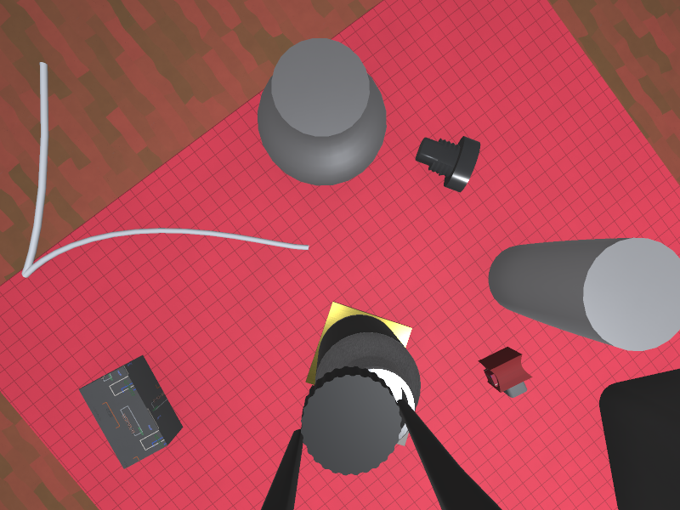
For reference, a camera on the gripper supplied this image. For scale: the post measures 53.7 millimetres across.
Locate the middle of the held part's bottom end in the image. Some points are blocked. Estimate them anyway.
(349, 412)
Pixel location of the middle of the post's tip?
(374, 408)
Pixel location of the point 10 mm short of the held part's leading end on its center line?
(351, 423)
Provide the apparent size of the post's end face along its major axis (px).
81 px
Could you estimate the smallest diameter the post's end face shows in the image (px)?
79 px
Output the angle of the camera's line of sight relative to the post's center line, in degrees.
32°
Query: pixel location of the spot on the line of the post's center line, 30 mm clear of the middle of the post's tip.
(384, 442)
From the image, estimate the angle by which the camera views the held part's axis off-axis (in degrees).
32°
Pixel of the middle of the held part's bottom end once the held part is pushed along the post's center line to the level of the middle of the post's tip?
(349, 412)
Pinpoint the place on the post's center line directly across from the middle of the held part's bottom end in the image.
(374, 409)
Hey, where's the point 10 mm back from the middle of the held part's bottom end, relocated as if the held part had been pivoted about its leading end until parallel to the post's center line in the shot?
(351, 423)
